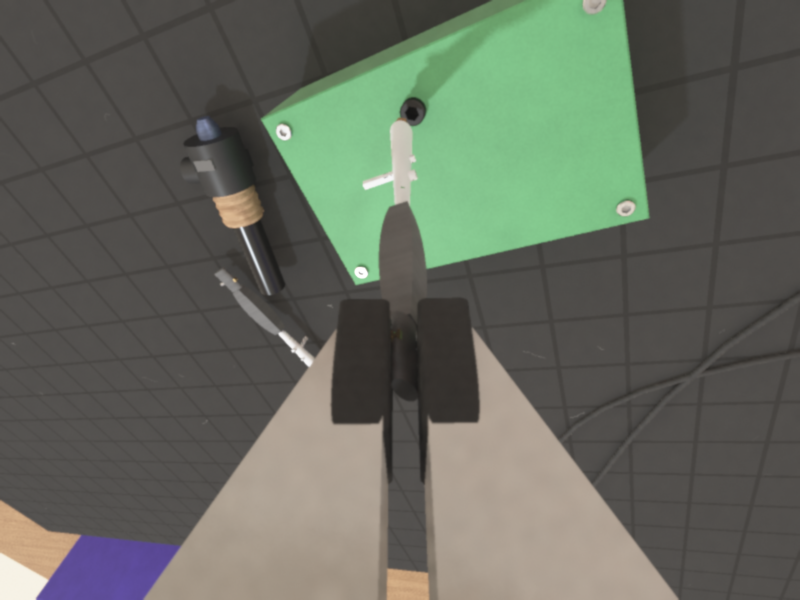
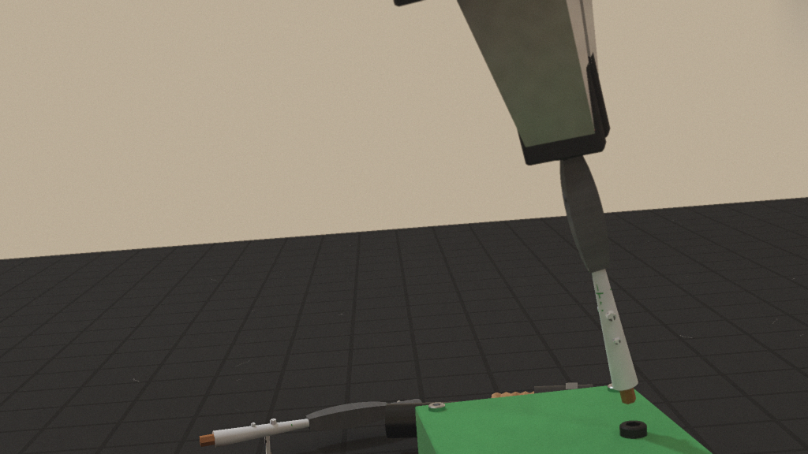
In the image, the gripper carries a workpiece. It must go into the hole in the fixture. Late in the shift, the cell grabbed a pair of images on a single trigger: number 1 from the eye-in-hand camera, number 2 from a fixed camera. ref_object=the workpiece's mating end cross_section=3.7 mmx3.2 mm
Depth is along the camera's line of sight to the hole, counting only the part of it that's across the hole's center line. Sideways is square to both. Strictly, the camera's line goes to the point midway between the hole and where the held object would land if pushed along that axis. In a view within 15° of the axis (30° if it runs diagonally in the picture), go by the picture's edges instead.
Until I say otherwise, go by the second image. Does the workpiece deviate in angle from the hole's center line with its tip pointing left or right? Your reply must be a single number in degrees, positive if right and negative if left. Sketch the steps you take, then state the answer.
Tip at [629, 400]
50 mm back along its center line: [585, 216]
If it were straight, that would be at [619, 202]
The difference has a component of 34.1 px left
At about 4.23 px/mm, that's 34.1 / 4.23 = 8.1 mm
Its tail end leans asin(8.1 / 50) = 9° that way, so its tip points right
Answer: +9
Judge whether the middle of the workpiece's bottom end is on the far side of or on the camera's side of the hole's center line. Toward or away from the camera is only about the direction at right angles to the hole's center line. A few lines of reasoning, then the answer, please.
The second image: tip at [629, 400], hole at [633, 424]
The first image: tip at [401, 123], hole at [411, 113]
Let g be the gap along the axis, d the offset away from the second image's camera, and s the offset to the right in the second image
s ≈ -0.7 mm
In the second image it looks 5.7 mm out along the axis: 0.95 g + 0.31 d = 5.7
In the first image it looks -1.0 mm across the axis (right is positive): -0.81 d - 0.59 s = -1.0
Solving: g = 5.4 mm, d = 1.7 mm
Answer: far side
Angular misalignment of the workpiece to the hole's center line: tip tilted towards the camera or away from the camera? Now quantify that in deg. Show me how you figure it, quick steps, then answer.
If it were straight, the workpiece would be seen about 73° from end-on
It's seen about 62° from end-on
Its tail end leans 73 - 62 = 11° towards the camera, so its tip points away from the camera
Answer: away, 11°
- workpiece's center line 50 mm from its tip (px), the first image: [403, 258]
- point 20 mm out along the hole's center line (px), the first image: [395, 142]
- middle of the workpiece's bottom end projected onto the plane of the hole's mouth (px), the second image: [630, 421]
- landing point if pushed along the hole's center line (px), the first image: [405, 116]
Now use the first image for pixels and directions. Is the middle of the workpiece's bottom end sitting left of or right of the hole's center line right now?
left
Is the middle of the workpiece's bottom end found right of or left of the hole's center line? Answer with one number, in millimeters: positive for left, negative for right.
+1.0
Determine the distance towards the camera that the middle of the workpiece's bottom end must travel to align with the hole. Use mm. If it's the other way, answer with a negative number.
+1.6
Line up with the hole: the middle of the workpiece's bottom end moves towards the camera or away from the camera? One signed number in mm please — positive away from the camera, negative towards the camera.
-1.6
